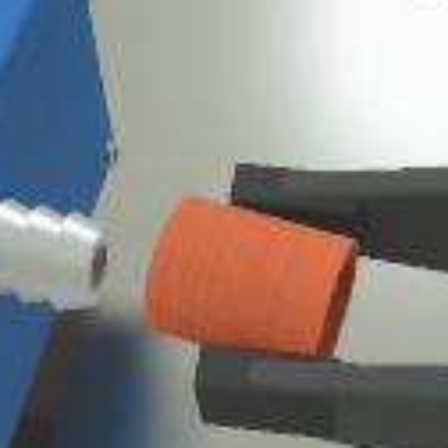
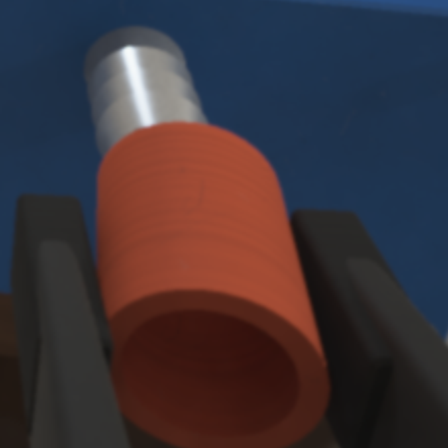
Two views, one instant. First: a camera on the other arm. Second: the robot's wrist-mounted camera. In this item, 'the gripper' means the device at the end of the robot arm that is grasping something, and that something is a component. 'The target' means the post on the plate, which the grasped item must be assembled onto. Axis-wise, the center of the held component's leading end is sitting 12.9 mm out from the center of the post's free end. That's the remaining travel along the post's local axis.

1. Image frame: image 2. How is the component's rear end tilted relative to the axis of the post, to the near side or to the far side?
near side

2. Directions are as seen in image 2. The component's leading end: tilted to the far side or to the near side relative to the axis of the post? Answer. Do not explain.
far side

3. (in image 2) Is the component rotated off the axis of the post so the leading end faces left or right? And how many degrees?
right, 7°

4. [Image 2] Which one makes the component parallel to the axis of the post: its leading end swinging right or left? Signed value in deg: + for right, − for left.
-7

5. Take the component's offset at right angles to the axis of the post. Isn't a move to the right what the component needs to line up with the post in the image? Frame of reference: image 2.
No

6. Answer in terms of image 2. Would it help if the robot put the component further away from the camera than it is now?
Yes

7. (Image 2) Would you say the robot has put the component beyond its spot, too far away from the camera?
No
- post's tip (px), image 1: (98, 267)
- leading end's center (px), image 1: (171, 261)
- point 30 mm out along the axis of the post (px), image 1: (277, 301)
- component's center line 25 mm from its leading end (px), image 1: (322, 306)
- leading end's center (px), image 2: (186, 192)
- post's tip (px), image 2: (158, 161)
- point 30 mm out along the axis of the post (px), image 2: (206, 337)
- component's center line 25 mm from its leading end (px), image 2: (205, 355)
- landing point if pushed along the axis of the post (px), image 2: (167, 128)
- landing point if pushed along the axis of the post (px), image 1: (94, 246)

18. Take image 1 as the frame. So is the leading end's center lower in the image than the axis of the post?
no

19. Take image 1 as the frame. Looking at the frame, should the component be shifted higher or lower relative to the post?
Lower

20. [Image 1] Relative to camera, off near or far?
Near

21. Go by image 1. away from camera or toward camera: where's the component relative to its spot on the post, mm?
toward camera, 5 mm
